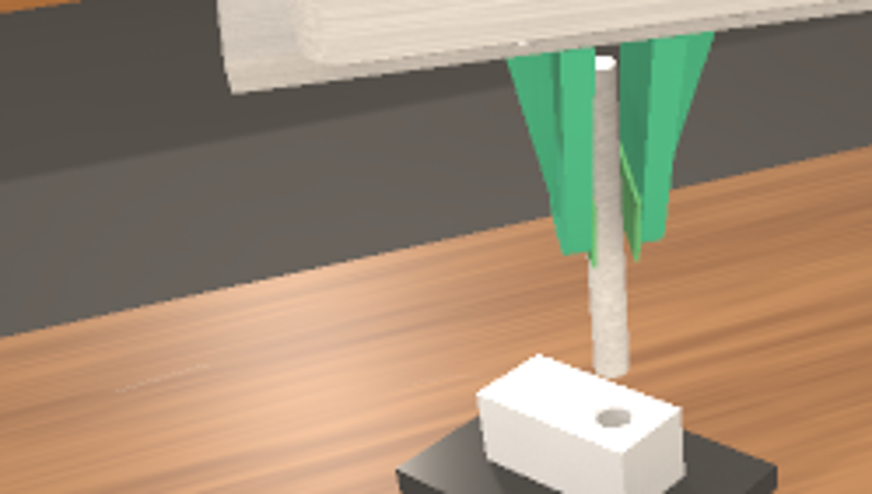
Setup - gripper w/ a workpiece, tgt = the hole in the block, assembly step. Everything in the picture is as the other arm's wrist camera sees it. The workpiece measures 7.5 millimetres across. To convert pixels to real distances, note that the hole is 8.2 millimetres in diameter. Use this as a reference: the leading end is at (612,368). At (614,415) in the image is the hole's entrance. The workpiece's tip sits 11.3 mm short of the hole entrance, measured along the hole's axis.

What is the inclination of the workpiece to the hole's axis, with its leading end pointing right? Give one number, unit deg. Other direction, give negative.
-1
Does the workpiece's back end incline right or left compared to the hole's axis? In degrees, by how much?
Right, 1°
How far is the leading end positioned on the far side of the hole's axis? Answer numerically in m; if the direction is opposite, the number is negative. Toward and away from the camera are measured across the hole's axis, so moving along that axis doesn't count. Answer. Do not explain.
0.0014
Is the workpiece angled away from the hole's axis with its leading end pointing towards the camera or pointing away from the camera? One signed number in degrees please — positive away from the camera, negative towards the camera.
2
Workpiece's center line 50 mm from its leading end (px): (599,150)
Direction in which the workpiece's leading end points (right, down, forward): [0.02, 0.79, 0.62]
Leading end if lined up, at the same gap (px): (610,371)
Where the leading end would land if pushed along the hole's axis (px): (615,412)
